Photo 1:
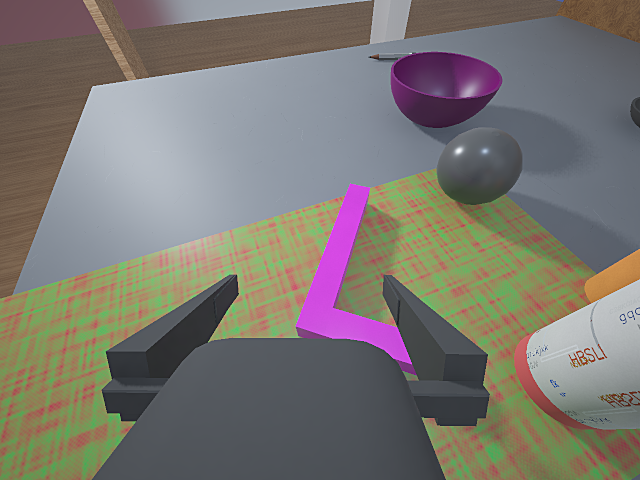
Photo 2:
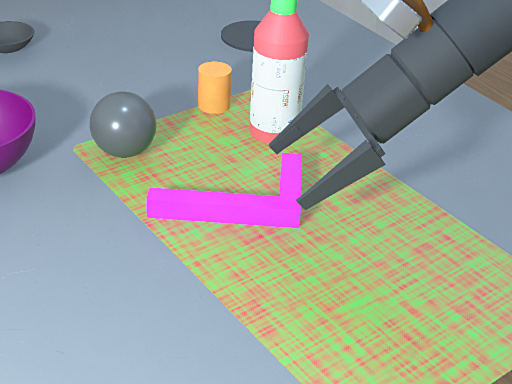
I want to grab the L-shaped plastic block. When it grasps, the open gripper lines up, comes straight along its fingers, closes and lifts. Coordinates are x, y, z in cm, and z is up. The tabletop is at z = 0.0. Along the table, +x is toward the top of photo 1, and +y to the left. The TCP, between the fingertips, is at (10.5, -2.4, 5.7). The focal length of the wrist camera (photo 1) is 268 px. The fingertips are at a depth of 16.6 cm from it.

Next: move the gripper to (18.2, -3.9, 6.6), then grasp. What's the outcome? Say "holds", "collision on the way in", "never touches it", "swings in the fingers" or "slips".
never touches it

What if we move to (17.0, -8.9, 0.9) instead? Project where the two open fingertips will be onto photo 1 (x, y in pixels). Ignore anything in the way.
(336, 243) and (437, 243)

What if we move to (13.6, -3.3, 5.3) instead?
(259, 248) and (388, 247)

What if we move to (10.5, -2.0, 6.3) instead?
(229, 280) and (378, 280)

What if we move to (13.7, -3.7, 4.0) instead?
(269, 256) and (391, 256)

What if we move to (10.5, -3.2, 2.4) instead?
(261, 305) and (386, 305)

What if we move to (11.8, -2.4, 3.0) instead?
(250, 286) and (374, 286)

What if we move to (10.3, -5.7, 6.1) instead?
(289, 284) and (439, 285)
